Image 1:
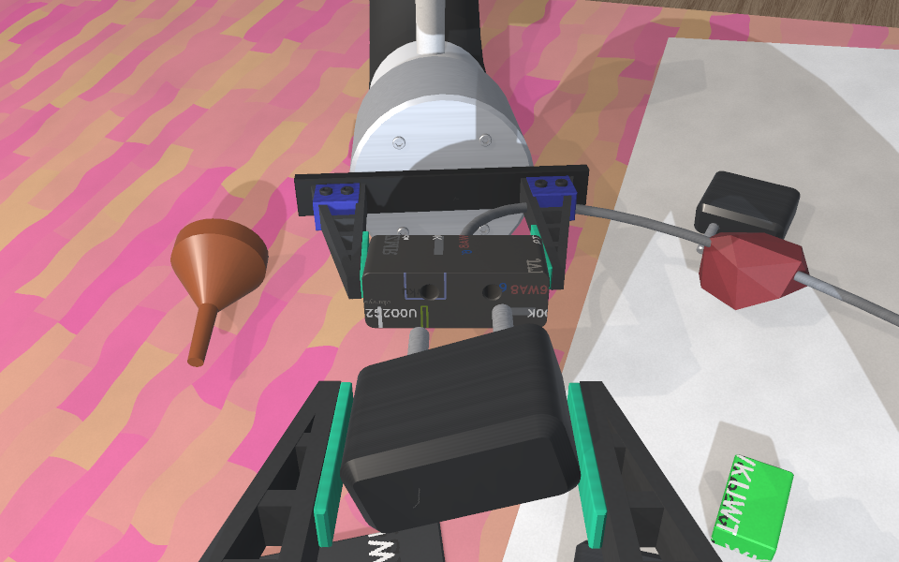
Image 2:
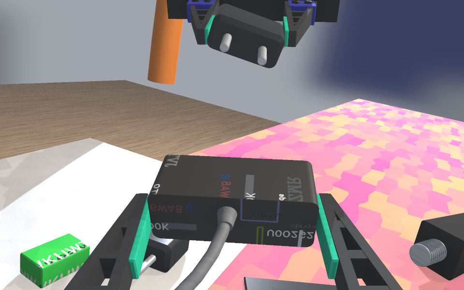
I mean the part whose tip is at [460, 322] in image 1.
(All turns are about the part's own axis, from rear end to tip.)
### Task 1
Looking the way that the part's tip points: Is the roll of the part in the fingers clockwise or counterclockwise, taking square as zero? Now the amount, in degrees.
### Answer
18 degrees counterclockwise
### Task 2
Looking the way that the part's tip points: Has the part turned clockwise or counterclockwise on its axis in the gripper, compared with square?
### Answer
Counterclockwise
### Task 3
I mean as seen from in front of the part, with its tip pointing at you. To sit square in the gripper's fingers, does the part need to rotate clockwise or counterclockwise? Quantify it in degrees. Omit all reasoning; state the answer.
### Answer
18 degrees counterclockwise
